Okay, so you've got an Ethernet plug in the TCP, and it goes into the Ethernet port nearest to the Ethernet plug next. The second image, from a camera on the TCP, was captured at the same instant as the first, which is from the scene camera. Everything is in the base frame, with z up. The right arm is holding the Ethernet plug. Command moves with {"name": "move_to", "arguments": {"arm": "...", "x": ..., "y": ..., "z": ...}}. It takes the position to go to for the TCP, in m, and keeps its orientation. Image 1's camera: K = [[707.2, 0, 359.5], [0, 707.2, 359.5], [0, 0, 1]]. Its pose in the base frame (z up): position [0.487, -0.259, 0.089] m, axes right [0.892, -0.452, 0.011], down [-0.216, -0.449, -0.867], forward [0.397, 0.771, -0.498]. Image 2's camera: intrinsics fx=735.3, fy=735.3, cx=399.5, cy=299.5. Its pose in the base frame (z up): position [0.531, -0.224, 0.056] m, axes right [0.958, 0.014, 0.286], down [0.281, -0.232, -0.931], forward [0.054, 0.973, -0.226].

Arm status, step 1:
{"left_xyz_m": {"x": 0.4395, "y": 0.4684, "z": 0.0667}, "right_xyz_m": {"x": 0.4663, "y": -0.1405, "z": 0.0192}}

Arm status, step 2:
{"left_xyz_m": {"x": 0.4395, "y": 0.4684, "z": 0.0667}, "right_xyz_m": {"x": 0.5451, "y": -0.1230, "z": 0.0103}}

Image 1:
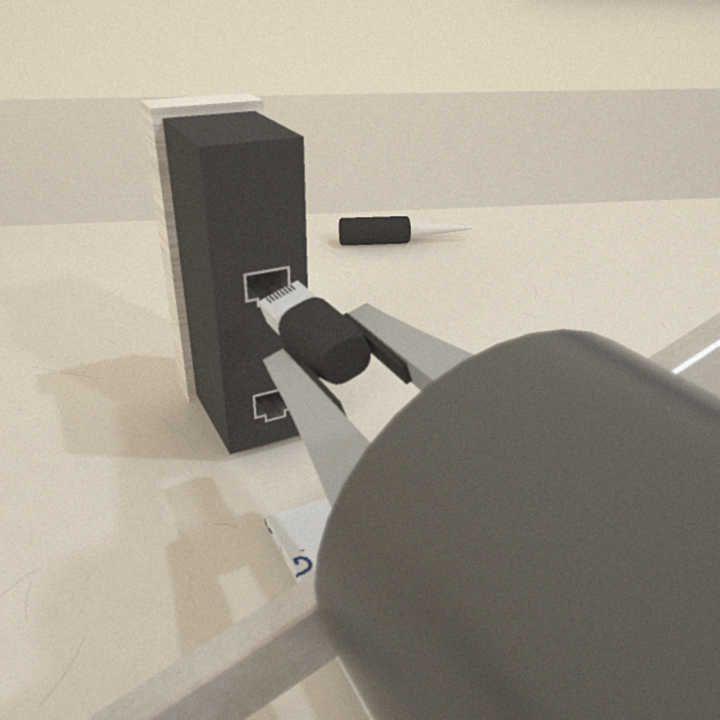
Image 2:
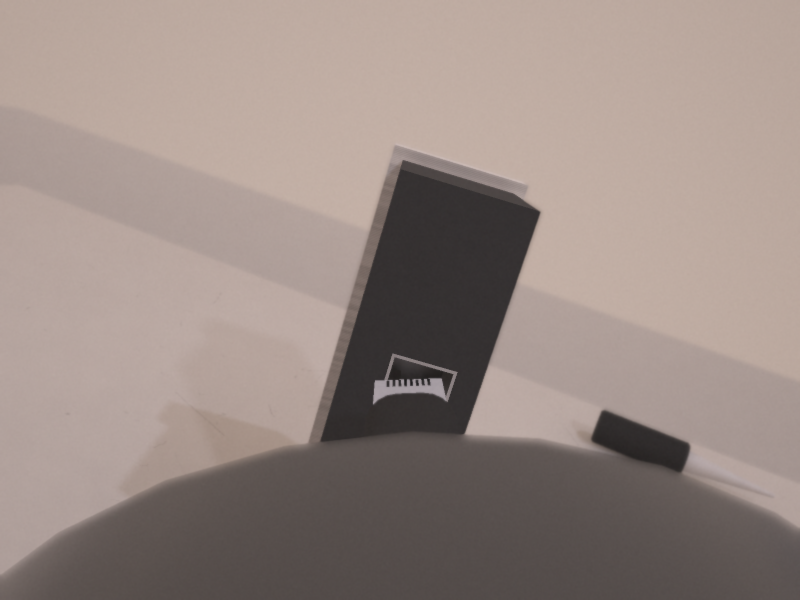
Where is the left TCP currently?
{"x": 0.4395, "y": 0.4684, "z": 0.0667}
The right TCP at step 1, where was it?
{"x": 0.4663, "y": -0.1405, "z": 0.0192}
